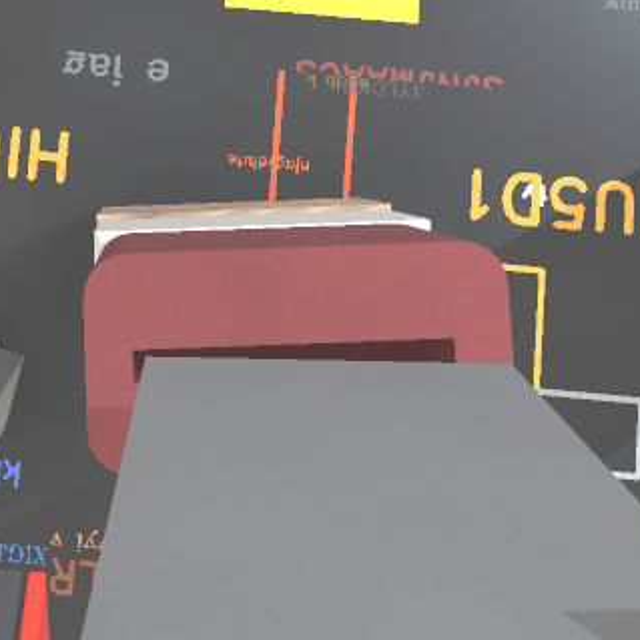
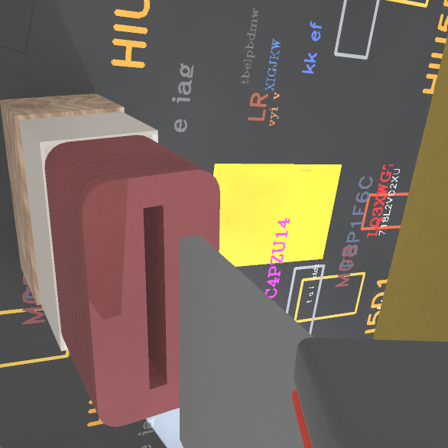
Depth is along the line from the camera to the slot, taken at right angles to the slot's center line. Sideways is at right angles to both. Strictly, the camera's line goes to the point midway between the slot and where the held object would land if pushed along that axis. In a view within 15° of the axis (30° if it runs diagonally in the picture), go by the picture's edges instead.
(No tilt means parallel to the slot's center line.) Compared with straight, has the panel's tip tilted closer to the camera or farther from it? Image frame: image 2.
Farther from the camera.

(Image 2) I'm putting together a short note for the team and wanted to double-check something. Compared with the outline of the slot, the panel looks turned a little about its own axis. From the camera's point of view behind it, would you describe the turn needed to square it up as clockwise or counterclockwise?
Counterclockwise

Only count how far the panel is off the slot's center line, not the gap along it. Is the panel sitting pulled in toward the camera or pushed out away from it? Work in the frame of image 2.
Pushed out away from the camera, 2.4 mm.

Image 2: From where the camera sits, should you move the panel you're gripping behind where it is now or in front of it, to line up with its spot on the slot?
In front

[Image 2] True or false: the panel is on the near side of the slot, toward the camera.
False

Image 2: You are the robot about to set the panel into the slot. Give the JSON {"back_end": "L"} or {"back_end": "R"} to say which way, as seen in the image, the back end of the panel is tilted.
{"back_end": "L"}

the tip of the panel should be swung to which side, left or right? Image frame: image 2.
left

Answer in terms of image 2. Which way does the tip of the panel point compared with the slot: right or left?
Right
